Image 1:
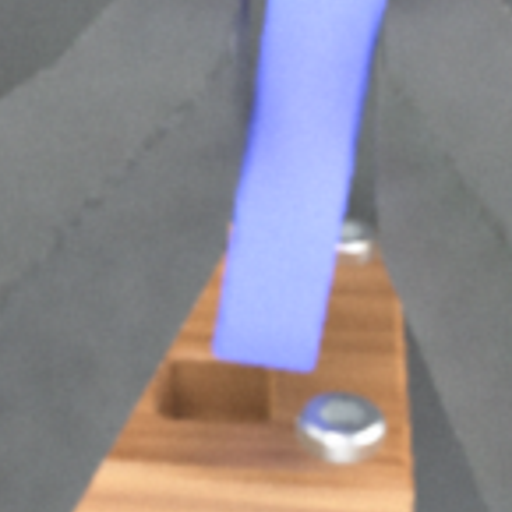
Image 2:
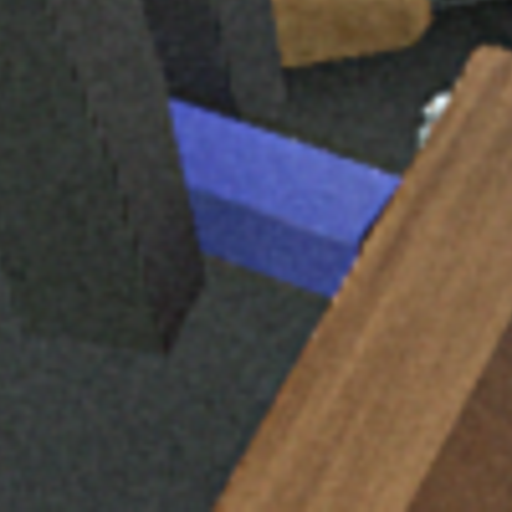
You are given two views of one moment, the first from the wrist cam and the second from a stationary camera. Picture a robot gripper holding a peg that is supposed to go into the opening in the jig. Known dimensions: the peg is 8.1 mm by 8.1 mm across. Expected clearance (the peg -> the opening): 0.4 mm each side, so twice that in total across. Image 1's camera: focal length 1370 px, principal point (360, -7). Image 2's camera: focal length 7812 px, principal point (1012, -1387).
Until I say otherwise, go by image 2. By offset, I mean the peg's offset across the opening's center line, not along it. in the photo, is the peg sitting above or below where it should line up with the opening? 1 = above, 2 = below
1
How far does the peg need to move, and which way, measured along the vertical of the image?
2.1 mm toward the bottom
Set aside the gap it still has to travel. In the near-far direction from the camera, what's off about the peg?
It's too far from the camera.
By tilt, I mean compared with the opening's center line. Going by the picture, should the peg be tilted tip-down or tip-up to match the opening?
tip-up
